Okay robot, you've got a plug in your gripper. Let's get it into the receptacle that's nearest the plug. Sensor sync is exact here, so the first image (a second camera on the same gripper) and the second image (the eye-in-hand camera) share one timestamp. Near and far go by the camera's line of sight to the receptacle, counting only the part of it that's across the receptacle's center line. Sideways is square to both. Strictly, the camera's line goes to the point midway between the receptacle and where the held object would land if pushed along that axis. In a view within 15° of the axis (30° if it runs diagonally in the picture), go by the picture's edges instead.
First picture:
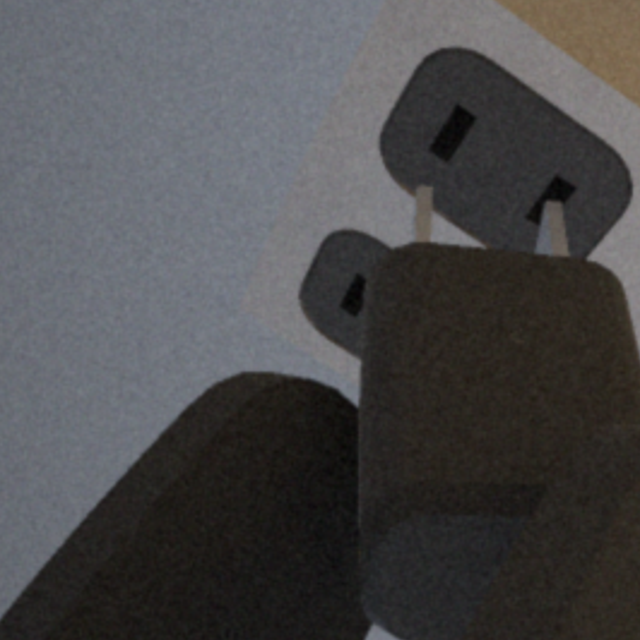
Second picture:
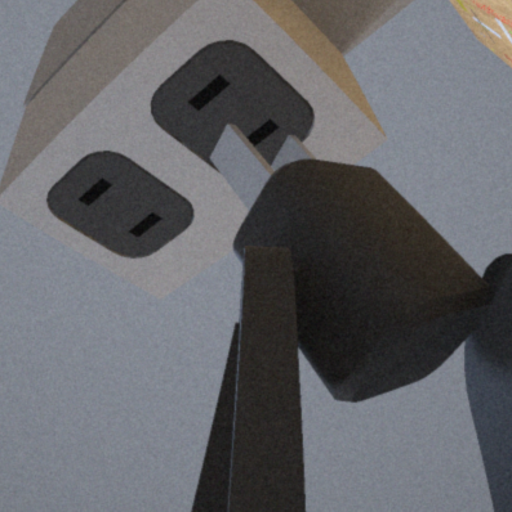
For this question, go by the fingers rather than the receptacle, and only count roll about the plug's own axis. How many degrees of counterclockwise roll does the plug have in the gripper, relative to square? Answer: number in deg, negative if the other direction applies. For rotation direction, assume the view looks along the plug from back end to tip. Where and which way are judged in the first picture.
-27

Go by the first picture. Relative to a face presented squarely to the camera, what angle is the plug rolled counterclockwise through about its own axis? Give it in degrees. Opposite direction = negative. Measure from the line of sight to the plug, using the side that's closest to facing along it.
-11

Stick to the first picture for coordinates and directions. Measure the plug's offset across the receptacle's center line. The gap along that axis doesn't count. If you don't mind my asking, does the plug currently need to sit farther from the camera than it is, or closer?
farther

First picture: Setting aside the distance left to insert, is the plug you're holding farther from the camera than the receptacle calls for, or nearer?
Nearer

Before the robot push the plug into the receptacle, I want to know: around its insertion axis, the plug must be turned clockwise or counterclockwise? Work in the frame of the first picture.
Clockwise

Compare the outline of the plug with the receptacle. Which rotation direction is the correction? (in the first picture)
Clockwise
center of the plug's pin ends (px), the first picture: [484, 219]
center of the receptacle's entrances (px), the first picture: [501, 168]
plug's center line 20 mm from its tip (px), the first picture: [493, 362]
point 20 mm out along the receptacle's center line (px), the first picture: [430, 297]
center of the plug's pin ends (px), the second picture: [253, 145]
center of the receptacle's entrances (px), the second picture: [234, 114]
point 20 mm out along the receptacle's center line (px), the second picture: [248, 192]
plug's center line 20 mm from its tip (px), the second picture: [324, 229]
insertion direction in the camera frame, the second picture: [-0.09, -0.61, 0.79]
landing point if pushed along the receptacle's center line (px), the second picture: [246, 111]
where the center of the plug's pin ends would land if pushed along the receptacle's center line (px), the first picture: [516, 163]
